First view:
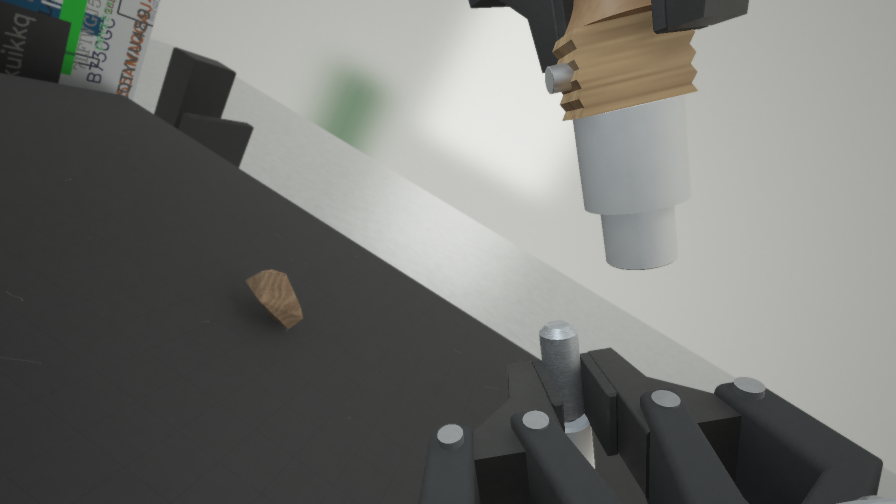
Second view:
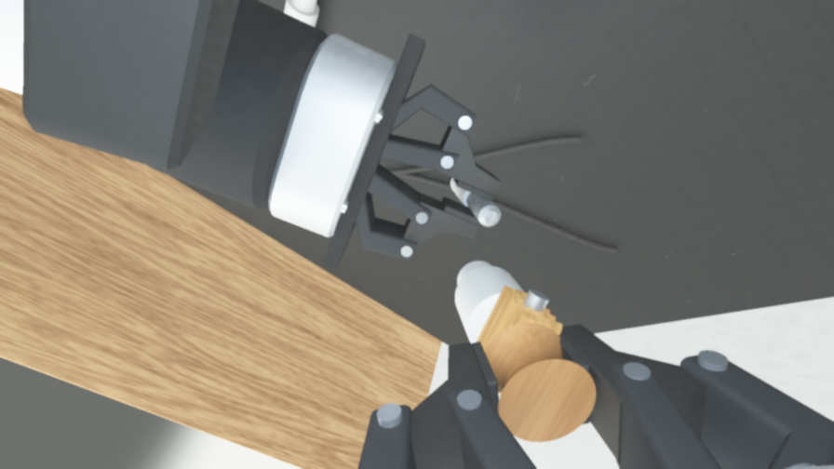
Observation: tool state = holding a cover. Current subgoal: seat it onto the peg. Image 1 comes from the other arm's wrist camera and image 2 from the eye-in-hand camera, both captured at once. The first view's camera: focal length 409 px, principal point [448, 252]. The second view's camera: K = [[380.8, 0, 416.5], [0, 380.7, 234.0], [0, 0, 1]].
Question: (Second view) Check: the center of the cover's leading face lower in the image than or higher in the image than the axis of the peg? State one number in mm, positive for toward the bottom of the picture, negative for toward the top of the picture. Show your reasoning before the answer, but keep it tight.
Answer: Leading end at [477, 279], peg at [491, 217]
Gap along the axis ≈ 11.9 mm
Pushed straight on, it lands at [469, 264]
Its miss has a component of 45.9 px toward the bottom of the picture
Scale that way ≈ 2.43 px/mm
Offset = 45.9 / 2.43 = 18.9 mm
=> +18.9
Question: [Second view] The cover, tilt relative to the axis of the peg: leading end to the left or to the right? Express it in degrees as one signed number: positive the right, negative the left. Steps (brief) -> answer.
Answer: Leading end at [477, 279]
50 mm back along its center line: [526, 366]
If it were straight, that would be at [531, 382]
The difference has a component of 6.9 px to the left
At about 4.1 px/mm, that's 6.9 / 4.1 = 1.7 mm
Its back end leans asin(1.7 / 50) = 2° that way, so its leading end points to the right
=> +2
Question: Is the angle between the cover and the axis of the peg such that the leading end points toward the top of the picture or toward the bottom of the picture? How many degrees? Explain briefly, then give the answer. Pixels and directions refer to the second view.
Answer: Leading end at [477, 279]
50 mm back along its center line: [526, 366]
If it were straight, that would be at [531, 382]
The difference has a component of 16.7 px toward the top of the picture
At about 3.35 px/mm, that's 16.7 / 3.35 = 5.0 mm
Its back end leans asin(5.0 / 50) = 6° that way, so its leading end points toward the bottom of the picture
=> 6° down
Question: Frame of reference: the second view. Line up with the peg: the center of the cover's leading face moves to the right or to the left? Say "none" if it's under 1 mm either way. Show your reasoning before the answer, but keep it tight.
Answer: Leading end at [477, 279], peg at [491, 217]
Gap along the axis ≈ 11.9 mm
Pushed straight on, it lands at [469, 264]
Its miss has a component of 18.8 px to the left
Scale that way ≈ 2.58 px/mm
Offset = 18.8 / 2.58 = 7.3 mm
=> Right
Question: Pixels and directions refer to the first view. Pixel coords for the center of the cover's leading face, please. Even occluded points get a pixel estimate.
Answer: [641, 258]
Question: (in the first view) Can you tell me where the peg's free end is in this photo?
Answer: [557, 324]
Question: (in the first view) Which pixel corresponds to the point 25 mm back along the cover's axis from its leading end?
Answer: [629, 144]
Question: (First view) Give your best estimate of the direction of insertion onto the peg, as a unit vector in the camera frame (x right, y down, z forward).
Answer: [0.14, 0.97, 0.19]
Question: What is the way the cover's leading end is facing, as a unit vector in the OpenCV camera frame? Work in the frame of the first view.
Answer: [0.22, 0.94, 0.26]
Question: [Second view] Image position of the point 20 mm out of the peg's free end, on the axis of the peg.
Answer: [509, 238]
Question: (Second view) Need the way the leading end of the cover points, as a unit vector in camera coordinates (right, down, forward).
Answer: [-0.08, -0.29, 0.95]
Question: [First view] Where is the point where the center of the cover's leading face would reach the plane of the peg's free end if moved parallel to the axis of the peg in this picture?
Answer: [643, 309]
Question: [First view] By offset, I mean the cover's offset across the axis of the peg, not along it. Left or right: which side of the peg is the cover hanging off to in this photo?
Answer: right
